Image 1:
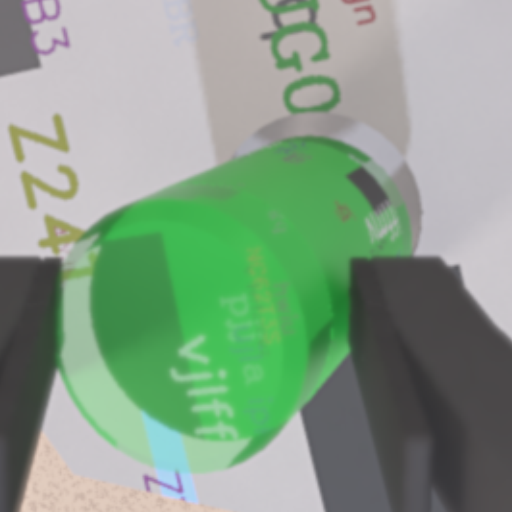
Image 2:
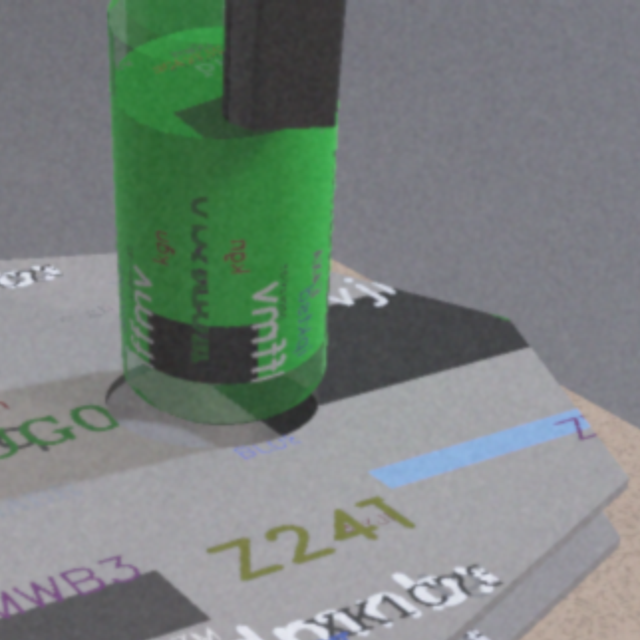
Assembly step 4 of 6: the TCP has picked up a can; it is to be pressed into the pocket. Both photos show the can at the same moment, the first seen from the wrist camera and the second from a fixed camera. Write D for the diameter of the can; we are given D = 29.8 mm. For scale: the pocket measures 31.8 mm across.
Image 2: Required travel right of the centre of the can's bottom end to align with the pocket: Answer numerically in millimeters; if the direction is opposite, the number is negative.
-1.6
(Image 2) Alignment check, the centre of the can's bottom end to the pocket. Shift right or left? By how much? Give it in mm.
left, 1.6 mm
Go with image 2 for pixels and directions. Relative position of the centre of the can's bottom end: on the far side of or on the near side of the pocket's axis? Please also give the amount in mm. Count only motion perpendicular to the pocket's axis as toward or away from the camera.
far side, 0.7 mm
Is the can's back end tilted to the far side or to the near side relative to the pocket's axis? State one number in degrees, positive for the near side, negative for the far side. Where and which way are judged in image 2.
12
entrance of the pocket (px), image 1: (318, 212)
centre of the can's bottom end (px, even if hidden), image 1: (317, 231)
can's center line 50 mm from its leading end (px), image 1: (197, 318)
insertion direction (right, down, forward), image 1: [0.17, -0.10, 0.98]
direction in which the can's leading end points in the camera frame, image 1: [0.36, -0.02, 0.93]
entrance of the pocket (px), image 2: (212, 398)
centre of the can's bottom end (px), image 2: (223, 370)
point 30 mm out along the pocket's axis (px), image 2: (214, 205)
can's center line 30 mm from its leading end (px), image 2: (223, 195)
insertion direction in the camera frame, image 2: [0.03, 0.86, 0.50]
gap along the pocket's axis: 4.2 mm
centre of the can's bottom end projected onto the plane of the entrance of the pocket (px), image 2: (223, 396)
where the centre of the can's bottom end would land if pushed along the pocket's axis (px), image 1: (319, 223)
